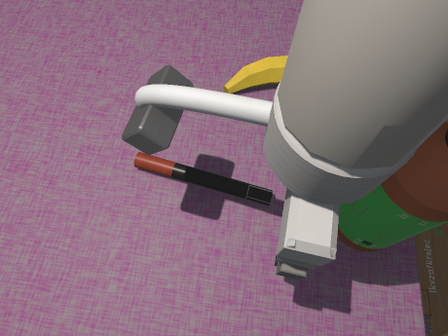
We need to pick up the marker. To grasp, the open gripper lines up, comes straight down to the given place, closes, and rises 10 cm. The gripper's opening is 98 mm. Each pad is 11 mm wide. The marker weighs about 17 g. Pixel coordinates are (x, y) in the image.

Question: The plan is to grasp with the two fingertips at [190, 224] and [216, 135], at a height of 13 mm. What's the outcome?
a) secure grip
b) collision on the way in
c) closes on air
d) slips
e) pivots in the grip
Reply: d
